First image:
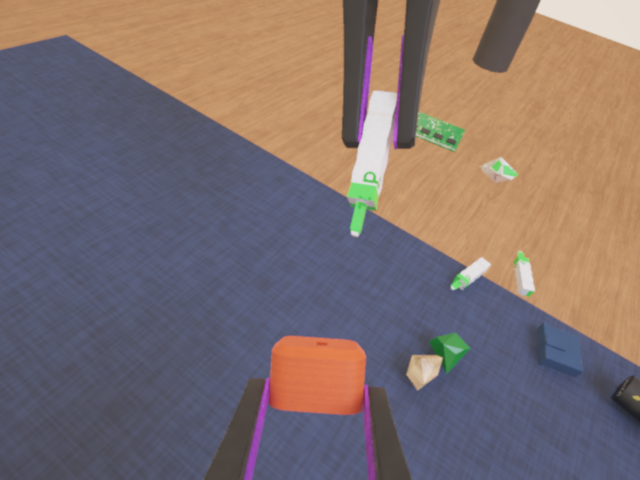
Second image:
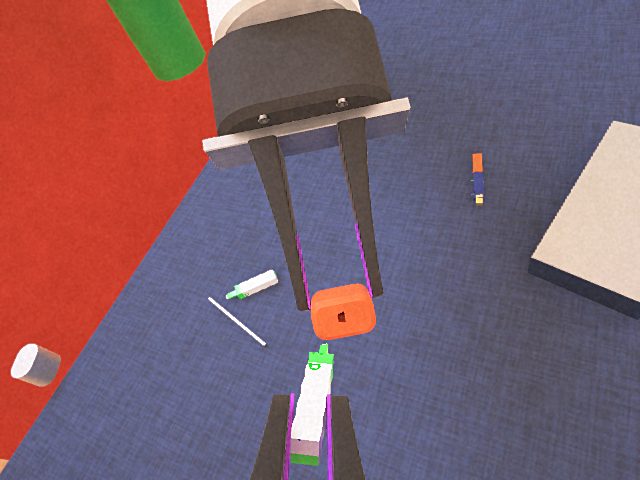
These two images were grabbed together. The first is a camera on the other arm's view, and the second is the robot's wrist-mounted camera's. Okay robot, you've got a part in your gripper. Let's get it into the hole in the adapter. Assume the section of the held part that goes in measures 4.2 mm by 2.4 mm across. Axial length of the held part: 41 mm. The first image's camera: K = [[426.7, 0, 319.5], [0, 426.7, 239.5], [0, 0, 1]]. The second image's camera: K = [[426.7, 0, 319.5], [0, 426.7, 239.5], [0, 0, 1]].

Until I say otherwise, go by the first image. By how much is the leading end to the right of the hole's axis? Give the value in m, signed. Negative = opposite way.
0.007
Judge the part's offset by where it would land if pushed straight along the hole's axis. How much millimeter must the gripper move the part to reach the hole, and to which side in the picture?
7 mm to the left
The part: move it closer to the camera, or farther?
Farther
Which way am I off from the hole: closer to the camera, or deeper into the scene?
Closer to the camera.
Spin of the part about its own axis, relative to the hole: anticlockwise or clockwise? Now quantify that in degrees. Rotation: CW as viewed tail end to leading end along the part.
13° clockwise
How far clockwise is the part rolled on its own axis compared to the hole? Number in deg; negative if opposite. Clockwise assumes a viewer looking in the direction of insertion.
13
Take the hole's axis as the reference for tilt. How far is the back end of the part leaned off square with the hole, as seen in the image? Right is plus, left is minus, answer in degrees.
9°
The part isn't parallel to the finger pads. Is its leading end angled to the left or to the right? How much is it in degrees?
7° left
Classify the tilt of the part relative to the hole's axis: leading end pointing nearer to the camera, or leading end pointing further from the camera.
nearer
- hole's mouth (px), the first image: [322, 343]
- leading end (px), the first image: [354, 236]
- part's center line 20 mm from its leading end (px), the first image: [370, 167]
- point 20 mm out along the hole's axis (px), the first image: [327, 271]
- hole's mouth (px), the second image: [341, 317]
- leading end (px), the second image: [324, 346]
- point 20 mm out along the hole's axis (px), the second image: [344, 338]
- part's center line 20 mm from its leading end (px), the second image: [316, 389]
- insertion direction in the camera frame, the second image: [-0.01, -0.18, 0.98]
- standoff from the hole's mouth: 0.030 m
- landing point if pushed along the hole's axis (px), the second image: [323, 314]
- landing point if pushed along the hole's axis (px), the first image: [347, 347]
